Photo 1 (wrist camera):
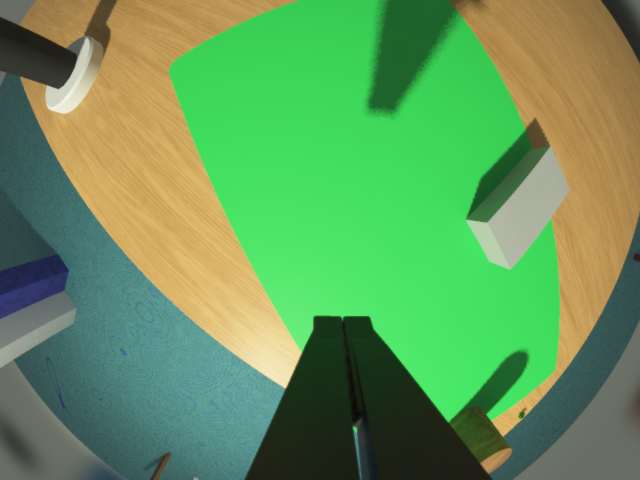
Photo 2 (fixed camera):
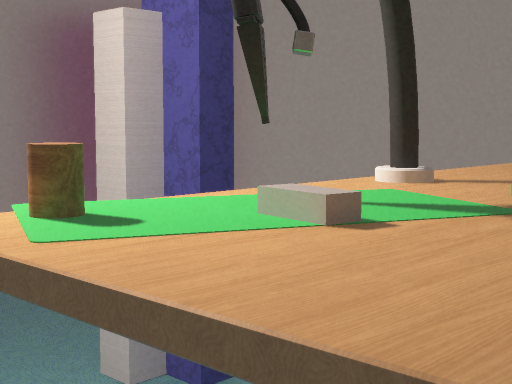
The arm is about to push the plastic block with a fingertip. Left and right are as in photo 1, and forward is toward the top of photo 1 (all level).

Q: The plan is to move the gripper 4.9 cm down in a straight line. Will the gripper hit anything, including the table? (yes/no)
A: no
